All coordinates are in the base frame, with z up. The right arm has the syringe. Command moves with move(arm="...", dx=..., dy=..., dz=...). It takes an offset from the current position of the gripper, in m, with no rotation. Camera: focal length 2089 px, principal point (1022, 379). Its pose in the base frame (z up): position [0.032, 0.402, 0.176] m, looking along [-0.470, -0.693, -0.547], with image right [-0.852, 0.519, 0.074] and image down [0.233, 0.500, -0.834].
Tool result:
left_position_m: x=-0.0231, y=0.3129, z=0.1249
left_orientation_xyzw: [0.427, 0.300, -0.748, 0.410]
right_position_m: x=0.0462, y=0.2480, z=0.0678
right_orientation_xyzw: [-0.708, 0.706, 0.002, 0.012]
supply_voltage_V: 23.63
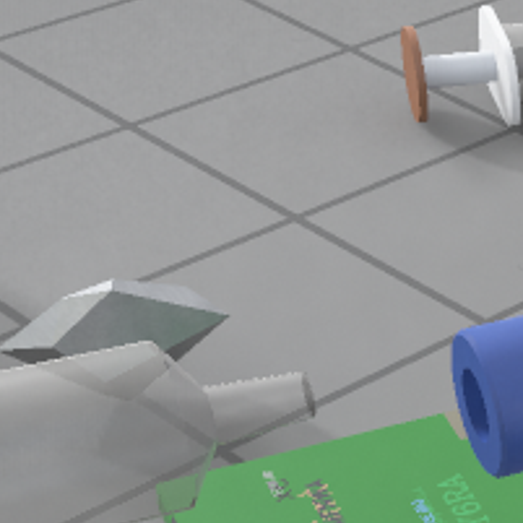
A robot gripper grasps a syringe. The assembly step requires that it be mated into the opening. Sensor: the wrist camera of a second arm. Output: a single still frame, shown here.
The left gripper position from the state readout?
x=-0.0231, y=0.3129, z=0.1249

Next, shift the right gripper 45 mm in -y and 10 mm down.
move(arm="right", dx=0.0000, dy=-0.0450, dz=-0.0100)

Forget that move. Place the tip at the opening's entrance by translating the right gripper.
move(arm="right", dx=-0.0120, dy=0.0076, dz=0.0001)

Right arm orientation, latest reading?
[-0.708, 0.706, 0.002, 0.012]
